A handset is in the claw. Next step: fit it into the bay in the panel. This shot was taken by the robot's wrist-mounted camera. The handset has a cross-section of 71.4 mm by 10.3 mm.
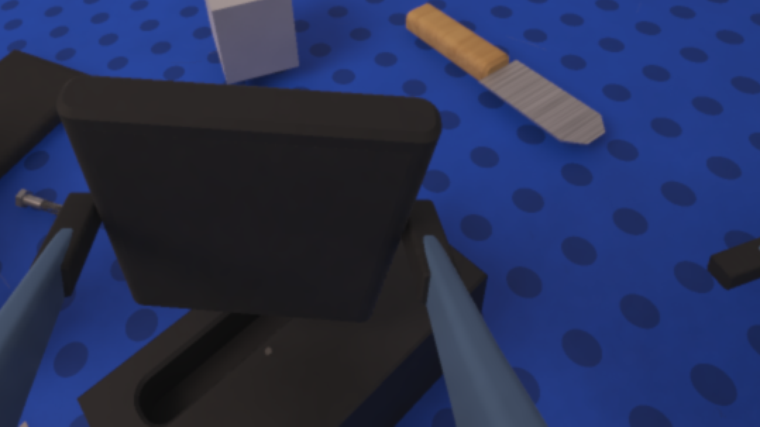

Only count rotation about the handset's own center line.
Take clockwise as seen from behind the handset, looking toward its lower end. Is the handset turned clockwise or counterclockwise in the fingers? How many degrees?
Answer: 3° clockwise
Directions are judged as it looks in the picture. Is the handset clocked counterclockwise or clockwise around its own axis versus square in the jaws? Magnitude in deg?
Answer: 3° clockwise
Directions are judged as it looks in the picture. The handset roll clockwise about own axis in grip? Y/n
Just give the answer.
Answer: yes
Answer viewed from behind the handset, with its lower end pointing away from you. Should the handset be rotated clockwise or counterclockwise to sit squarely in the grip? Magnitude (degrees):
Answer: 3° counterclockwise
